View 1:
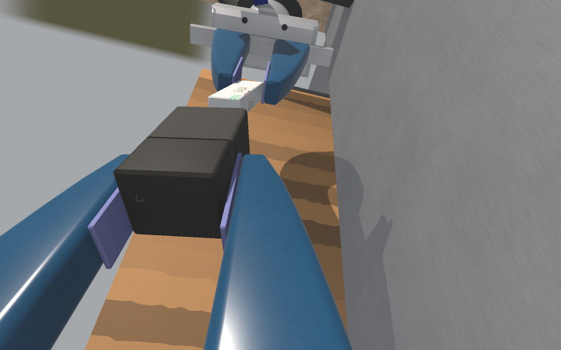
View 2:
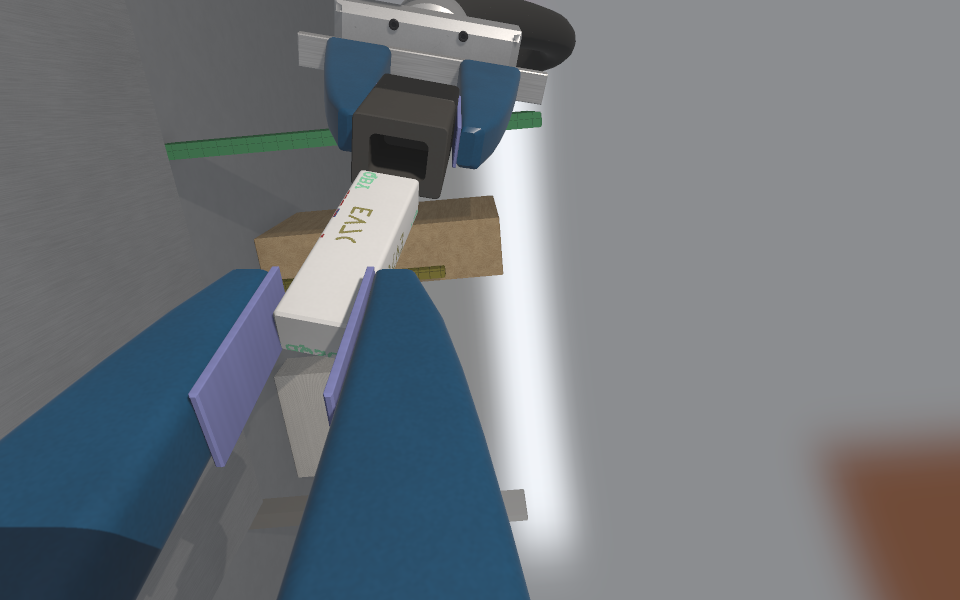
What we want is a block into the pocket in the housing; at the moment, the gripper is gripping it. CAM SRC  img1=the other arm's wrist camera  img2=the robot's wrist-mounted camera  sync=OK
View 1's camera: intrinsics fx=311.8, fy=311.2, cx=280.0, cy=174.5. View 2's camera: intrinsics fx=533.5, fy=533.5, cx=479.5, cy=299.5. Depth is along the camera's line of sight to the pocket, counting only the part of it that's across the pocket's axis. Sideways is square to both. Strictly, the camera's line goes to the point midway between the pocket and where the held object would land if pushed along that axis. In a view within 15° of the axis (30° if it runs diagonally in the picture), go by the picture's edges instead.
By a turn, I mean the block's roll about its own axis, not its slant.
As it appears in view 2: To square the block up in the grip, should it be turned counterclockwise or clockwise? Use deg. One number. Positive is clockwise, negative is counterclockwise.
-6
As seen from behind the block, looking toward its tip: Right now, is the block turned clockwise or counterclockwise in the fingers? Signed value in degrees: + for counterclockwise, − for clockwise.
-6
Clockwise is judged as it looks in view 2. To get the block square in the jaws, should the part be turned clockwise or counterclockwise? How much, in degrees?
6 degrees counterclockwise
